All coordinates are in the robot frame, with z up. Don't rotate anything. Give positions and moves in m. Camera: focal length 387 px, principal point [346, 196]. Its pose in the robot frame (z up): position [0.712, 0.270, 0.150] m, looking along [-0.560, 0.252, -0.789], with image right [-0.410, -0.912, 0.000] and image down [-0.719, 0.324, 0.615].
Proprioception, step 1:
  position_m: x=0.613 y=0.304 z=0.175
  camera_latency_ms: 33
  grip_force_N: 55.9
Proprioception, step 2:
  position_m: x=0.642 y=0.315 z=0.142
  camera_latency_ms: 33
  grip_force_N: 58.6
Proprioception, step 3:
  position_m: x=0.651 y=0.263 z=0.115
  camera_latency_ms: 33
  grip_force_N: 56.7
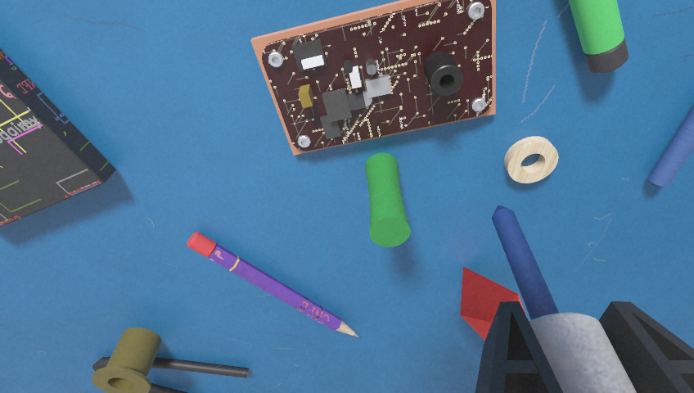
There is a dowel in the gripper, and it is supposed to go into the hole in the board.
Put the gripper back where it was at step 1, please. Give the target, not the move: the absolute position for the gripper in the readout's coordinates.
x=0.613 y=0.304 z=0.175

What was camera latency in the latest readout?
33 ms
